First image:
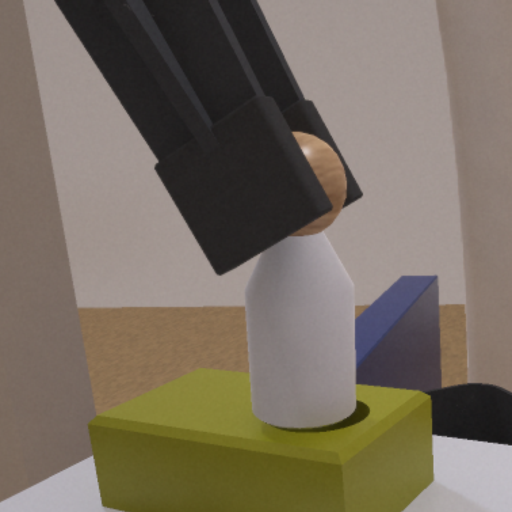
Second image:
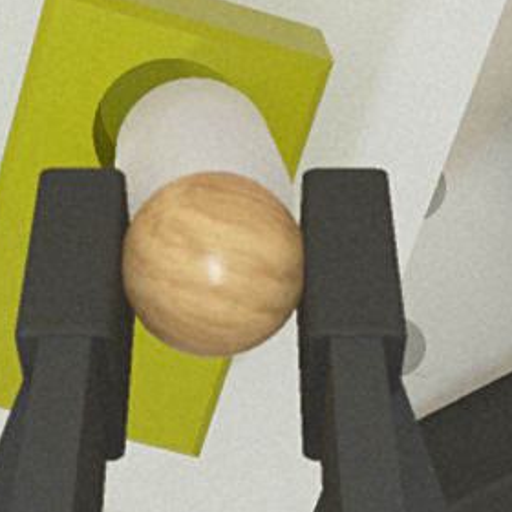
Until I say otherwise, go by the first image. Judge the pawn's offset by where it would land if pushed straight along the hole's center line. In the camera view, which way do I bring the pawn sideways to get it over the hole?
To the right
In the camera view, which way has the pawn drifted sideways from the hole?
To the left
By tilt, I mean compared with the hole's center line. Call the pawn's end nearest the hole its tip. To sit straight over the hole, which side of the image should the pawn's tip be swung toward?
Right
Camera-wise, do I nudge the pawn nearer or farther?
farther
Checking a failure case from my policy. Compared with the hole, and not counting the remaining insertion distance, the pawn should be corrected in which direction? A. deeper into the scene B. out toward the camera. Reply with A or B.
A
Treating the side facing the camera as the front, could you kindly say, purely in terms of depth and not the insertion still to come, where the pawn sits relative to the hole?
In front of it
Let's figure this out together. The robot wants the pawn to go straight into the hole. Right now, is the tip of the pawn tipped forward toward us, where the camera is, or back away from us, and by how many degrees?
Back away from us, 4 degrees.
